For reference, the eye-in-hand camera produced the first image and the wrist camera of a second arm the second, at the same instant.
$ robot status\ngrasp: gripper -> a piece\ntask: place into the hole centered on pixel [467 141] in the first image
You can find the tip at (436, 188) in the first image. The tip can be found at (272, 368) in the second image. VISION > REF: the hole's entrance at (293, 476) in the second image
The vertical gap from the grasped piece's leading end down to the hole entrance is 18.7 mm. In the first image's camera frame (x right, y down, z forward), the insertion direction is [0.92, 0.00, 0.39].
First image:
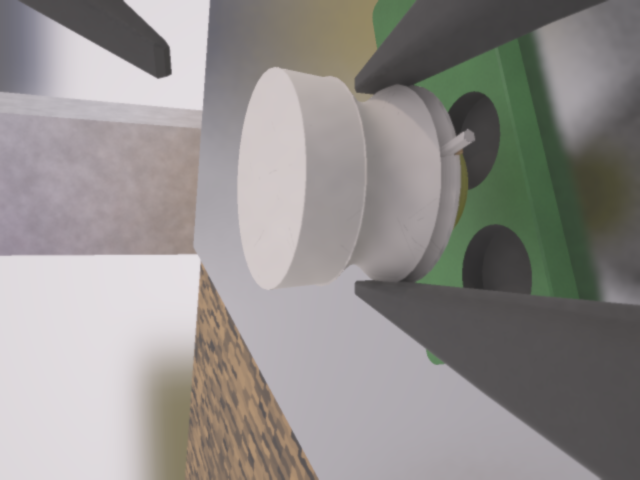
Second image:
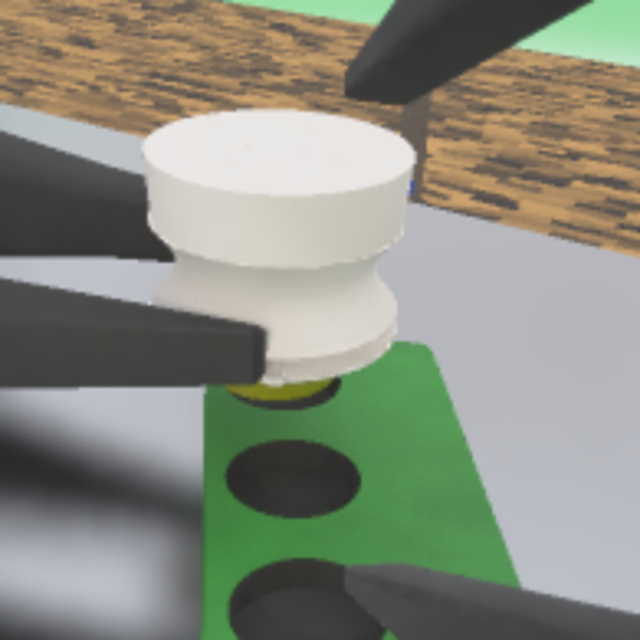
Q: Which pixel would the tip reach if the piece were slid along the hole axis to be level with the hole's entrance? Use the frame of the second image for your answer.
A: (270, 432)
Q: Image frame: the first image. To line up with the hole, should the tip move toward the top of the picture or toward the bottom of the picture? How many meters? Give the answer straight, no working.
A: 0.015 m up
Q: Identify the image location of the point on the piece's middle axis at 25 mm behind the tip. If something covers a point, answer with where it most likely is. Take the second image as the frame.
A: (275, 273)
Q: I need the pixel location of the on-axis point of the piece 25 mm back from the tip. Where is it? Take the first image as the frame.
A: (362, 184)
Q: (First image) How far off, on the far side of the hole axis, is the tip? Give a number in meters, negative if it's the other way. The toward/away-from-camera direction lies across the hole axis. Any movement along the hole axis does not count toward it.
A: -0.013
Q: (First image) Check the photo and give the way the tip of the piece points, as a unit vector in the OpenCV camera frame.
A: [0.92, 0.00, 0.39]
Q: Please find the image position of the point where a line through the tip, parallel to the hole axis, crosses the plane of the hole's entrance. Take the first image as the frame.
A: (486, 190)
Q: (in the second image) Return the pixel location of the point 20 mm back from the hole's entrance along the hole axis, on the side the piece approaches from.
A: (296, 404)
